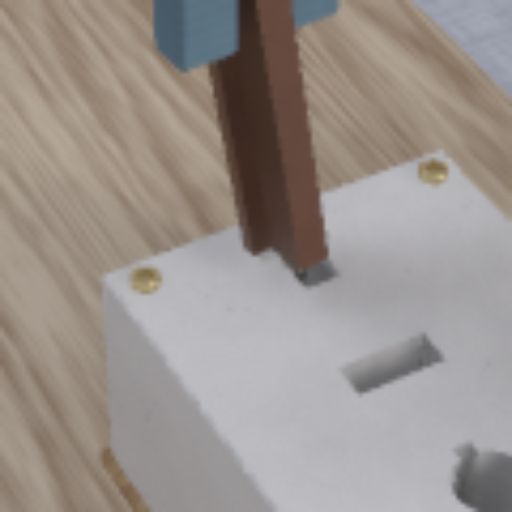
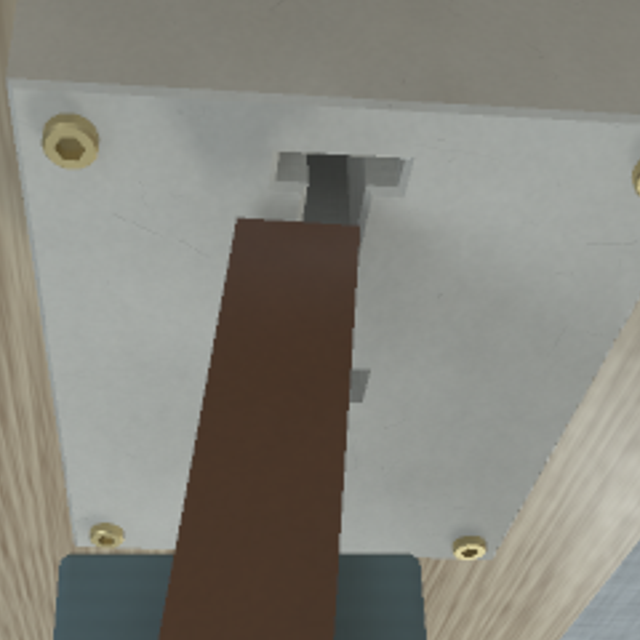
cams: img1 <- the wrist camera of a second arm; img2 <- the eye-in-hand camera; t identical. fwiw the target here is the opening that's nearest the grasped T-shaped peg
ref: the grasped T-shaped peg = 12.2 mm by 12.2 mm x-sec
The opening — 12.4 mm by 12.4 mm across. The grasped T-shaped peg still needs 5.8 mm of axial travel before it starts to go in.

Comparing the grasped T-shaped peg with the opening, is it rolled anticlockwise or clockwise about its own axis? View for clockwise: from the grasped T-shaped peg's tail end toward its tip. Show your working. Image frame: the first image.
Across its tip, its midline runs from [264, 266] to [324, 233]
Matched to the opening, that would run from [262, 265] to [325, 234]
So it's rolled about 4° anticlockwise
Answer: Anticlockwise
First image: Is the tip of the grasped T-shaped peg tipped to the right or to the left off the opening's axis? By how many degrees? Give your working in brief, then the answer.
Tip at [294, 249]
30 mm back along its center line: [267, 89]
If it were straight, that would be at [305, 98]
The difference has a component of 38.1 px to the left
At about 6.65 px/mm, that's 38.1 / 6.65 = 5.7 mm
Its tail end leans asin(5.7 / 30) = 11° that way, so its tip points to the right
Answer: 11° right
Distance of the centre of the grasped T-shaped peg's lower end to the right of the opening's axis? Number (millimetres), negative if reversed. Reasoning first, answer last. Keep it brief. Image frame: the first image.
Tip at [294, 249], opening at [302, 257]
Gap along the axis ≈ 5.8 mm
Pushed straight in, it lands at [292, 275]
Its miss has a component of 8.2 px to the left
Scale that way ≈ 5.93 px/mm
Offset = 8.2 / 5.93 = 1.4 mm
Answer: -1.4
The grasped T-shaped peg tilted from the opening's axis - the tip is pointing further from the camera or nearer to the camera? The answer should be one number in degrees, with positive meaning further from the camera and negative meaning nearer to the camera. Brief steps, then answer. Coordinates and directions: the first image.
If it were straight, the grasped T-shaped peg would be seen about 48° from end-on
It's seen about 53° from end-on
Its tail end leans 53 - 48 = 5° further from the camera, so its tip points nearer to the camera
Answer: -5
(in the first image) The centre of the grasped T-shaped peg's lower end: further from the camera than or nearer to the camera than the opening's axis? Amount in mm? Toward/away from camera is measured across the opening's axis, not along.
4.6 mm nearer
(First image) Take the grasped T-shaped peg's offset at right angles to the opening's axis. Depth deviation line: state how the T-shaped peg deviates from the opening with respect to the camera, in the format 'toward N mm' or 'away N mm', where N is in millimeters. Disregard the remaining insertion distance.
toward 4.6 mm
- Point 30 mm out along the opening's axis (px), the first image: [313, 110]
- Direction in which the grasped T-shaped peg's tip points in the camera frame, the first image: [0.17, 0.64, 0.75]
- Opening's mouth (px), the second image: [333, 209]
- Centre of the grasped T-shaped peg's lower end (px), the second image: [295, 272]
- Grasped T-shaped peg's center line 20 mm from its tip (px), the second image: [279, 405]
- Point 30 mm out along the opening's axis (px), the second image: [346, 451]
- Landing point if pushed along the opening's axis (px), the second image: [294, 231]
